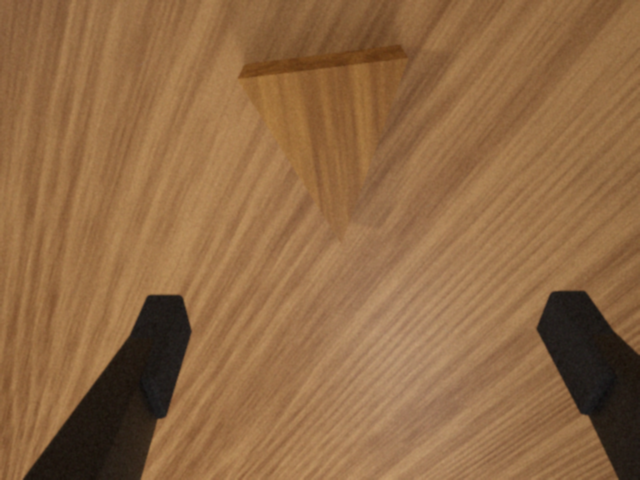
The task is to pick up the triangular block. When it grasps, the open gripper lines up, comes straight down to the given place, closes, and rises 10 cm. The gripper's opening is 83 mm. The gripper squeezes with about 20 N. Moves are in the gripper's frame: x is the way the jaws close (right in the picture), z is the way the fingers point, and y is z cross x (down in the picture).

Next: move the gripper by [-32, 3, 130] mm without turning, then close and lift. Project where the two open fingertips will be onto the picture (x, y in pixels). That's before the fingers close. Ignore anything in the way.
[186, 119] and [362, 118]

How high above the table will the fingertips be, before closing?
15 mm

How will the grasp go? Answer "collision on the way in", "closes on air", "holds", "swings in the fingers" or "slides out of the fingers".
collision on the way in

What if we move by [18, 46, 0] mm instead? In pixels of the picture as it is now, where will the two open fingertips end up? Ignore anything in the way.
[278, 424] and [559, 422]
